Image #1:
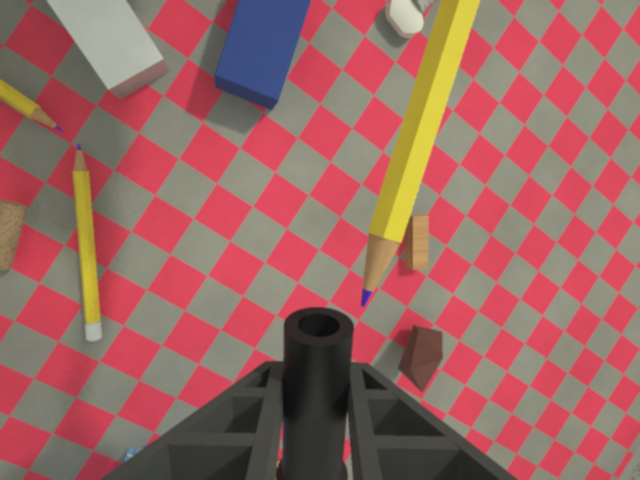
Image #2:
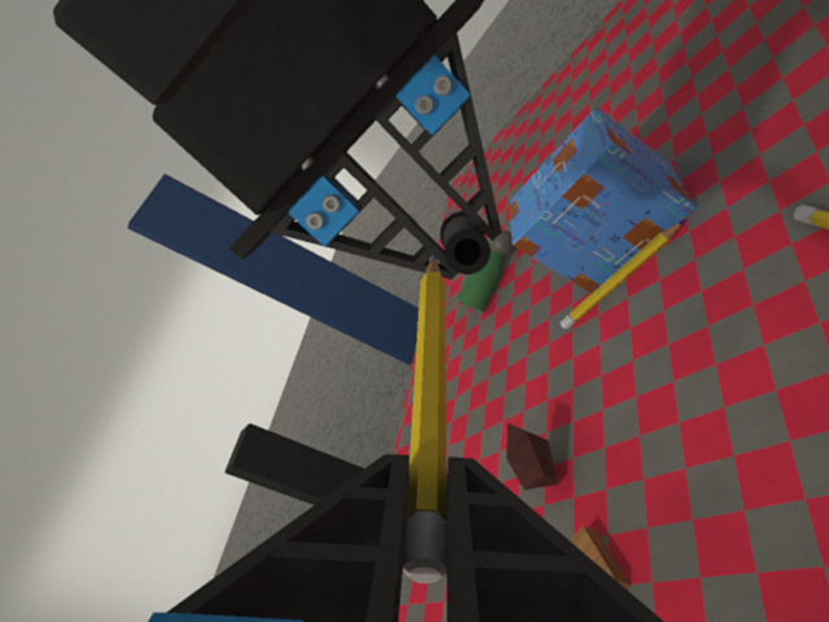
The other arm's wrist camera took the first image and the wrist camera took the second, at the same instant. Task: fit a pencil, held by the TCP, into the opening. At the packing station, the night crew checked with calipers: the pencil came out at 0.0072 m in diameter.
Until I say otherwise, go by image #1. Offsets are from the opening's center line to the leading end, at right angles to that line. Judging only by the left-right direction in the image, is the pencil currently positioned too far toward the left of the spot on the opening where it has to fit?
No
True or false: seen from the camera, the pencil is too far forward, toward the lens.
True
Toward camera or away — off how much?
7.1 mm toward the camera.
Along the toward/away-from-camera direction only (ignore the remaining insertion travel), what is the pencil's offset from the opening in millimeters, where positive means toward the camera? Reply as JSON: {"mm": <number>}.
{"mm": 7.1}
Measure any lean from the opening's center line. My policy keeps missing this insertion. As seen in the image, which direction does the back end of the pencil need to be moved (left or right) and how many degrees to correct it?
Left, 13 degrees
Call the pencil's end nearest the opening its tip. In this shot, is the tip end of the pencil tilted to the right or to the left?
It's tilted to the left.
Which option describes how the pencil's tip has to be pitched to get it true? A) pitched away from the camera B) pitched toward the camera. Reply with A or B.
A
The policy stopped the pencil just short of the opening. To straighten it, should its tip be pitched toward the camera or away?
Its tip should be pitched away from the camera.
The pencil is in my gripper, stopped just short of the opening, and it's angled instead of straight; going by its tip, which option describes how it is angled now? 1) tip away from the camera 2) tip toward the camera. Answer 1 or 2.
2
